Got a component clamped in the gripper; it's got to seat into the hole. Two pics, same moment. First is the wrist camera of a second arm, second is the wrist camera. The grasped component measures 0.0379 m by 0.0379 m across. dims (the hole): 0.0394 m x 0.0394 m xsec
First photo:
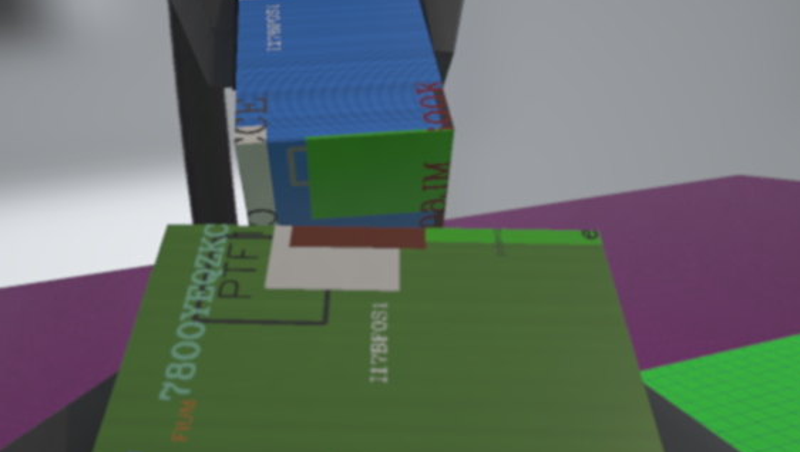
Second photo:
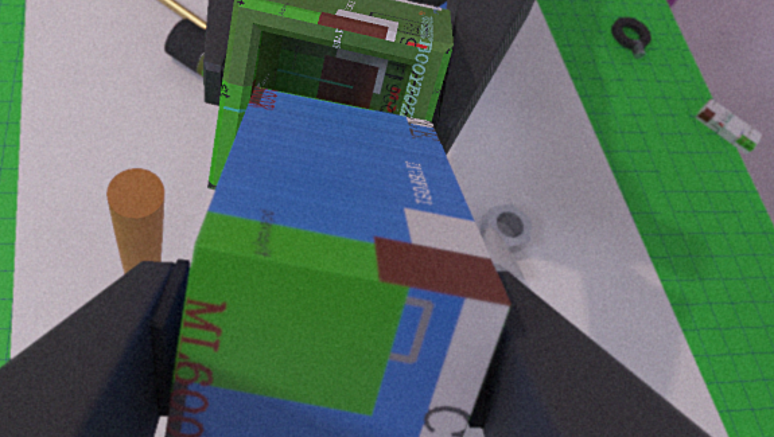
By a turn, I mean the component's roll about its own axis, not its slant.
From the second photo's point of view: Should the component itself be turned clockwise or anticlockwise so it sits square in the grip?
Anticlockwise
